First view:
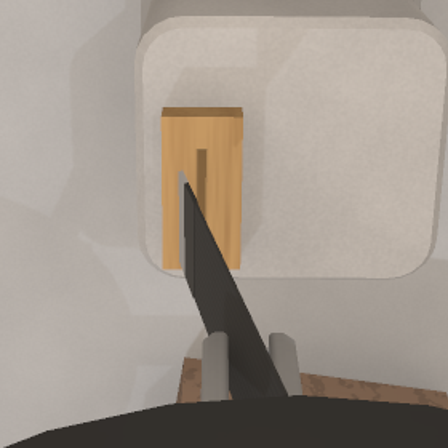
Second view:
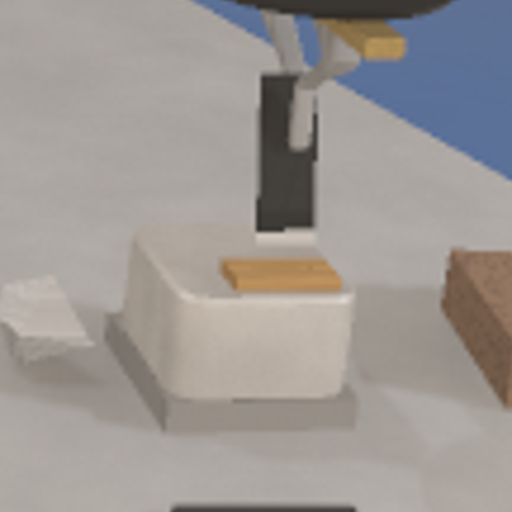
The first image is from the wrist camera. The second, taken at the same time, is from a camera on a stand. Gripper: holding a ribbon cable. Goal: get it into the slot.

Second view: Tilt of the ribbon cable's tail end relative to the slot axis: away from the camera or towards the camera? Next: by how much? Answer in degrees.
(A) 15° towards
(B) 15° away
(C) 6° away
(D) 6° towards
B
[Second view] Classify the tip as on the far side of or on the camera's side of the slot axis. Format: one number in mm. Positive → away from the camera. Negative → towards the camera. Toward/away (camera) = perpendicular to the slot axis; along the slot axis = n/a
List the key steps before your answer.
The second view: tip at (285, 244), slot at (281, 268)
The first view: tip at (180, 216), slot at (201, 195)
Let g be the gap along the axis, d the offset away from the second view's camera, and s the offset to the right in the second view
s ≈ 0.2 mm
In the second view it looks 6.8 mm out along the axis: 0.92 g + 0.38 d = 6.8
In the first view it looks -3.4 mm across the axis (right is positive): 0.93 d - 0.37 s = -3.4
Solving: g = 8.9 mm, d = -3.6 mm
So: -3.6
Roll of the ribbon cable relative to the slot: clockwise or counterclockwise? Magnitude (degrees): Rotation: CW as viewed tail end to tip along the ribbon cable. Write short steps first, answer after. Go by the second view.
Across its tip, its midline runs from (256, 245) to (313, 244)
Matched to the slot, that would run from (256, 245) to (313, 244)
So it's rolled about 0°
So: 0°
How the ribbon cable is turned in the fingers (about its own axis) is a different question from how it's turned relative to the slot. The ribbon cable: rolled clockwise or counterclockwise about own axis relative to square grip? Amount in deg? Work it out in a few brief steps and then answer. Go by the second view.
Across its tip, its midline runs from (256, 245) to (313, 244)
Square in the fingers, that would run from (256, 245) to (313, 244)
So it's rolled about 0°
So: 0°
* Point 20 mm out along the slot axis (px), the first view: (199, 264)
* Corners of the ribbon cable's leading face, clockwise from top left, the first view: (178, 171), (182, 170), (183, 260), (179, 261)
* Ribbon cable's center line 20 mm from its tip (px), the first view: (212, 291)
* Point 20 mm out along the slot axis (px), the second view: (290, 204)
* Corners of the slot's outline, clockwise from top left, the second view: (250, 267), (309, 266), (311, 269), (252, 269)
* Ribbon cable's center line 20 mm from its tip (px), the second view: (286, 175)
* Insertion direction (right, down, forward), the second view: [-0.07, 0.94, 0.32]
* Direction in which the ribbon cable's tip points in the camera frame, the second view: [-0.02, 1.00, 0.06]
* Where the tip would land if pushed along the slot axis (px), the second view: (281, 273)
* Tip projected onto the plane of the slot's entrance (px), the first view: (183, 189)
